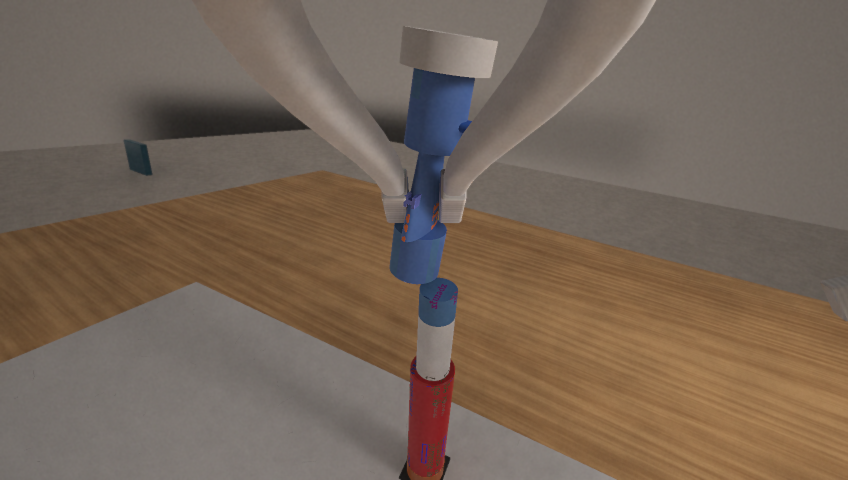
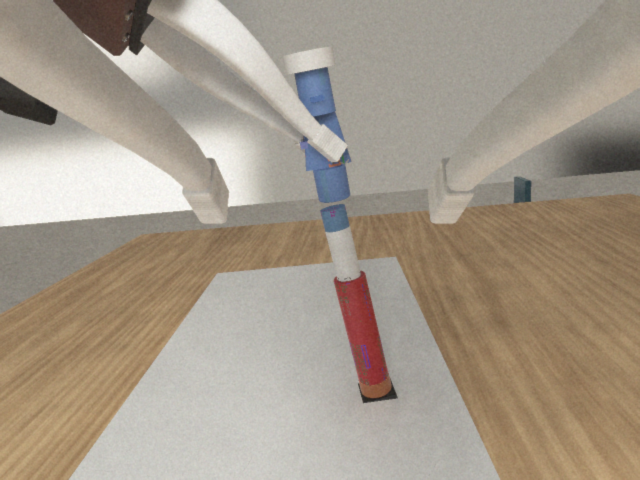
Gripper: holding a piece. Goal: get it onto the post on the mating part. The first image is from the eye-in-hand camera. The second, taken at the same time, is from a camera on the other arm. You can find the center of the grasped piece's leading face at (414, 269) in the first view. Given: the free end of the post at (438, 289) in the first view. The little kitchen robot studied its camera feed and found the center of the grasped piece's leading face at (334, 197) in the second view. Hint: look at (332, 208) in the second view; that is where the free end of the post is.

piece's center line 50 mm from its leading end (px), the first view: (431, 153)
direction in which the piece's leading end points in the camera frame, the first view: [-0.14, 0.86, 0.50]
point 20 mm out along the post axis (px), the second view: (324, 176)
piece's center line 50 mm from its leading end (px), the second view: (319, 118)
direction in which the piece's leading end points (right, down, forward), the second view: [0.18, 0.91, 0.36]
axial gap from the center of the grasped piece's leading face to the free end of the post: 4 mm
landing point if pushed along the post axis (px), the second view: (336, 202)
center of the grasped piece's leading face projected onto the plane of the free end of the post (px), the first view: (413, 276)
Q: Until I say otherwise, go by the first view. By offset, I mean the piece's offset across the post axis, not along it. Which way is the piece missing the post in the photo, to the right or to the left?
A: It's missing it to the left.
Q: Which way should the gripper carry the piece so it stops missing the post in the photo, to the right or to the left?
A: It should carry it to the right.
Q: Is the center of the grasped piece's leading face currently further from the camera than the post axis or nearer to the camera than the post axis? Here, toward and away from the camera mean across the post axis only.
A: further
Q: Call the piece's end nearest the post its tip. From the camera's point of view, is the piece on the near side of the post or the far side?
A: The far side.
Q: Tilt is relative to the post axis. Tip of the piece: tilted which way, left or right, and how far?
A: 6° to the left
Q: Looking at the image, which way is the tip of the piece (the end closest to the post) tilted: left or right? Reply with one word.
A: left
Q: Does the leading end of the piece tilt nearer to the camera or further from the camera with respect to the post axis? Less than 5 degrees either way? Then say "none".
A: none
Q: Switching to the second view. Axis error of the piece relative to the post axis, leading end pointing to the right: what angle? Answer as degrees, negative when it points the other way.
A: -3
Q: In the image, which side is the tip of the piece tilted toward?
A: Left
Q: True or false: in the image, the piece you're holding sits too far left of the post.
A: False
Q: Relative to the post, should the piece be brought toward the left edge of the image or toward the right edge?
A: It should be brought toward the left edge.
